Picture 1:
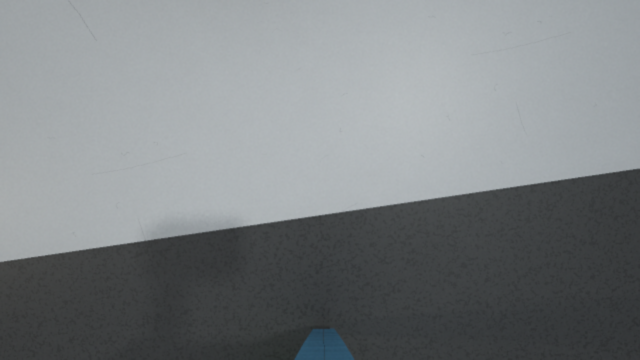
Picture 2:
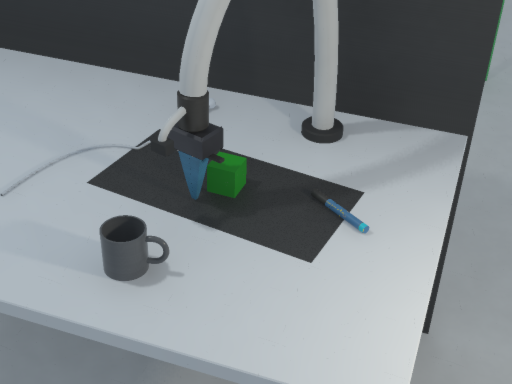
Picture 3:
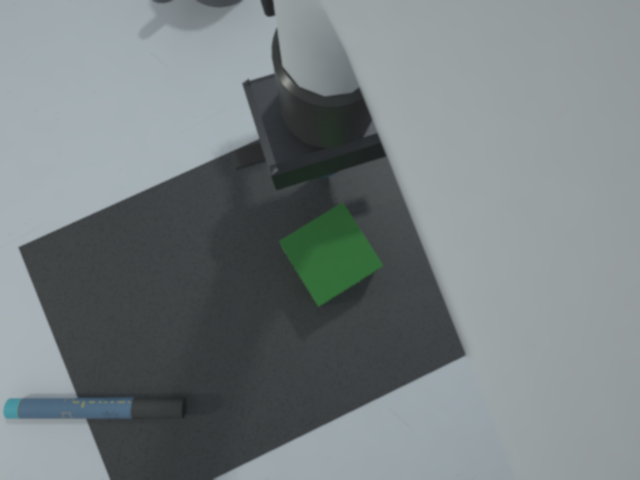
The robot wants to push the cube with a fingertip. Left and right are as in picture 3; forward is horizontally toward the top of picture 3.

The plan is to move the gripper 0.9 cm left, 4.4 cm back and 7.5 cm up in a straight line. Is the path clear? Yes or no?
Yes
